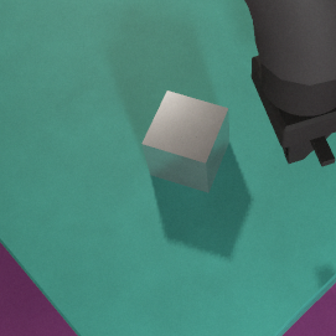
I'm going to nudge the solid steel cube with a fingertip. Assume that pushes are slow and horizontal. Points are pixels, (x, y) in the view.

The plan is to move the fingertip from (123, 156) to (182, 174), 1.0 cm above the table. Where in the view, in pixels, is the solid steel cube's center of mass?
(188, 142)

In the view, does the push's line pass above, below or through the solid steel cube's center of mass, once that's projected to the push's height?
Below it

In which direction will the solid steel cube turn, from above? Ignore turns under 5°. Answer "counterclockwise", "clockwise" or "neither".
counterclockwise
